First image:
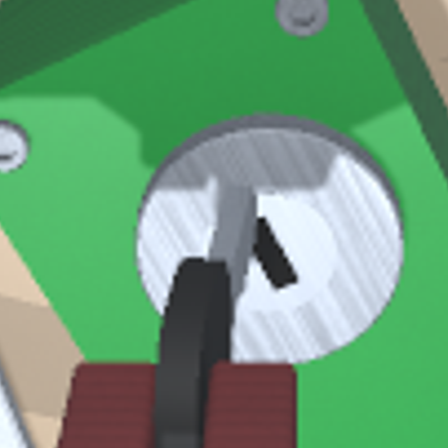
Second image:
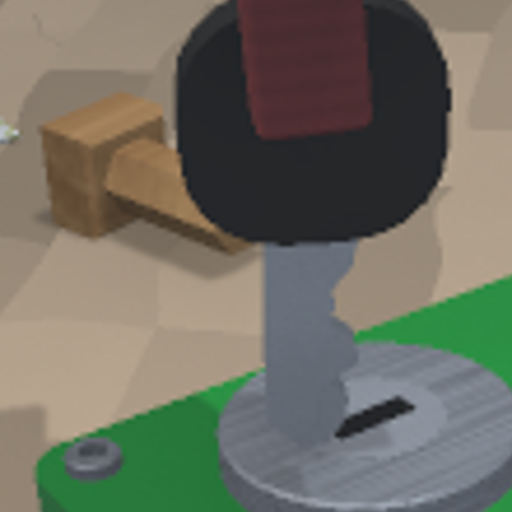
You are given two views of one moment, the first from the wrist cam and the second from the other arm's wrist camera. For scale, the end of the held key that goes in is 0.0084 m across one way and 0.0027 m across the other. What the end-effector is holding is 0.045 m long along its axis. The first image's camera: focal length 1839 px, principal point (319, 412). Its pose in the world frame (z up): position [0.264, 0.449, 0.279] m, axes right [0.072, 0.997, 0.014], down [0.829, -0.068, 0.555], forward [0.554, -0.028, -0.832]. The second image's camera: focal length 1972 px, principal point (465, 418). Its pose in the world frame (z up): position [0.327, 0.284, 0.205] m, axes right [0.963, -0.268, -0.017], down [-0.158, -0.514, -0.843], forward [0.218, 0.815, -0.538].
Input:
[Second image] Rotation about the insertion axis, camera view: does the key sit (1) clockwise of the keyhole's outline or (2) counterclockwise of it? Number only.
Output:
1
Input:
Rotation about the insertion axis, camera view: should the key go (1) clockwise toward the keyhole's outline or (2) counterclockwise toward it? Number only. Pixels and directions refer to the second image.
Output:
2
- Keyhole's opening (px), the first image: (269, 253)
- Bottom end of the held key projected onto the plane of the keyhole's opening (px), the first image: (244, 204)
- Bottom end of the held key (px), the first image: (244, 206)
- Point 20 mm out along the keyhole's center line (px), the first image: (267, 351)
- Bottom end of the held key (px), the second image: (312, 436)
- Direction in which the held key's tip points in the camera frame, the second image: [-0.05, 0.79, 0.62]
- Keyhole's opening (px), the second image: (370, 417)
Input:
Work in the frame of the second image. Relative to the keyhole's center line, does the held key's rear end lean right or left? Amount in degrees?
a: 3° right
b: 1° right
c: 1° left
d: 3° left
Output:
a
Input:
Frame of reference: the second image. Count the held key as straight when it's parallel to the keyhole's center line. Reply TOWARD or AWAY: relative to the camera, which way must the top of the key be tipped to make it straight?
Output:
AWAY
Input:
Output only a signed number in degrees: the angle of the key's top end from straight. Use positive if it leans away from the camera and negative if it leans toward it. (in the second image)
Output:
-6
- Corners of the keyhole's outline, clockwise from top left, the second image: (322, 426), (399, 395), (418, 409), (340, 440)
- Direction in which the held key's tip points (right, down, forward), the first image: [0.10, -0.59, 0.80]
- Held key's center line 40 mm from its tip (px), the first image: (186, 432)
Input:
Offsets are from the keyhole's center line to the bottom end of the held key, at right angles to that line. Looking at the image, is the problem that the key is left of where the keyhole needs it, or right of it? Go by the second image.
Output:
It's left of it.
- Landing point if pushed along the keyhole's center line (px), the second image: (312, 440)
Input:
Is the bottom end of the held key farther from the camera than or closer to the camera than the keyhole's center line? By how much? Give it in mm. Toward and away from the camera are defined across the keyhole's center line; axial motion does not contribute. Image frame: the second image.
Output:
Closer, 3.3 mm
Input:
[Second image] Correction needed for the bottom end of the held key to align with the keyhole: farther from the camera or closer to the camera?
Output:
Farther
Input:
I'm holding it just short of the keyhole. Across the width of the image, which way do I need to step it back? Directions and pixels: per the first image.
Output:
To the right.
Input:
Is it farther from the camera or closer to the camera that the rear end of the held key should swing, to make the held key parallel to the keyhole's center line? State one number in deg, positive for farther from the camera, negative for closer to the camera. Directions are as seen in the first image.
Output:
-3
